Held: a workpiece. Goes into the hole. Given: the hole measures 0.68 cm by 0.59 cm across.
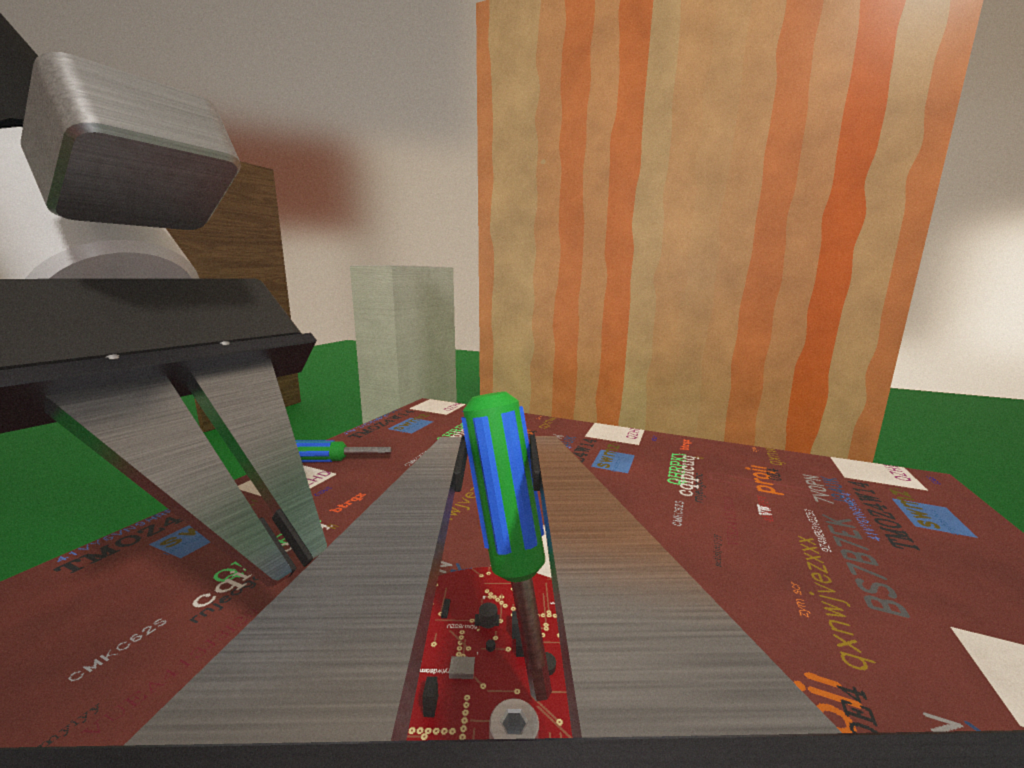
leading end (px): (541, 694)
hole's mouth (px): (514, 721)
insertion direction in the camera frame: [-0.01, 0.97, 0.25]
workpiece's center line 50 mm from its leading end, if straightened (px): (546, 545)

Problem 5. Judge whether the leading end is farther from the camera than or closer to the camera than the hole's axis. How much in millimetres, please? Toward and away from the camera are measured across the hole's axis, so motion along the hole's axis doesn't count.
farther, 4.9 mm

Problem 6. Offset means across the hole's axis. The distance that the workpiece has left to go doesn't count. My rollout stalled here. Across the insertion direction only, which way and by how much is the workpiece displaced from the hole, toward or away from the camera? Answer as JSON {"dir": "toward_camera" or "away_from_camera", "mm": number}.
{"dir": "away_from_camera", "mm": 4.9}

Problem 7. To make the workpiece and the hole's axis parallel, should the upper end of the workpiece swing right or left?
right

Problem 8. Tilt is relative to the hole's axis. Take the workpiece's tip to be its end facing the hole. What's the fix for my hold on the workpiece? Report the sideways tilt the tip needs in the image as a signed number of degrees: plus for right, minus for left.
-11°

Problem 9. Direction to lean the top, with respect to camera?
Toward the camera.

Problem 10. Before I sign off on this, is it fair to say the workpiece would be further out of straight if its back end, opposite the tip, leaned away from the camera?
Yes

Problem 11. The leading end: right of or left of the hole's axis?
right

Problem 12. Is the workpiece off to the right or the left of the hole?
It's off to the right.
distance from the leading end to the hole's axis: 9.2 mm
